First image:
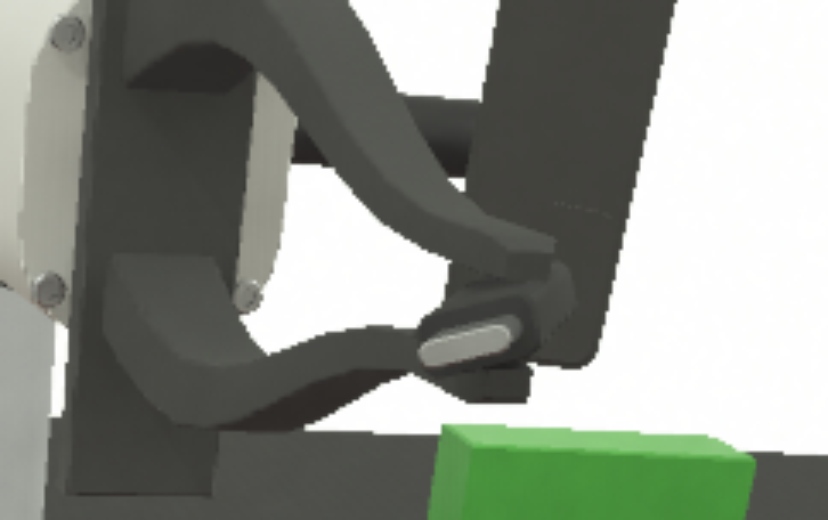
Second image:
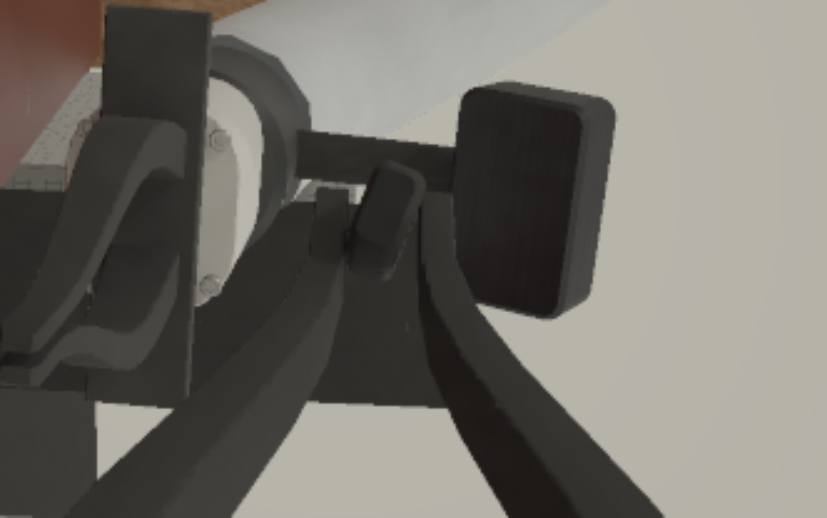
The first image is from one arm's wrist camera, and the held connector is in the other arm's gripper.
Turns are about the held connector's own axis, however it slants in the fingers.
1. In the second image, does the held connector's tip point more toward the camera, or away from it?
Away

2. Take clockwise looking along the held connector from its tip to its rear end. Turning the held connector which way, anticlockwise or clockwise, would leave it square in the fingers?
Clockwise
